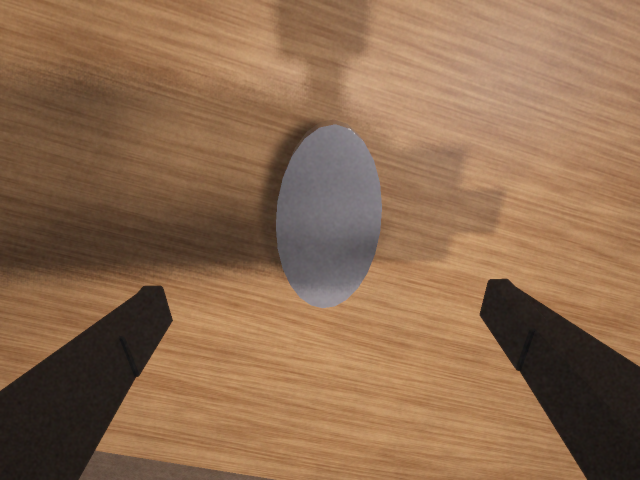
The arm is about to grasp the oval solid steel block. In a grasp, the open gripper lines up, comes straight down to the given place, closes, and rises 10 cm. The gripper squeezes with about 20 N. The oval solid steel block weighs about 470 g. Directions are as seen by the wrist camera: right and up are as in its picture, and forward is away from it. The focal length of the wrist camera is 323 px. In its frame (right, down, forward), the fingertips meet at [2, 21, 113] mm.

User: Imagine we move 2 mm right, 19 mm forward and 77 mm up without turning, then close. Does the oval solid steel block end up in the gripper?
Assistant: No
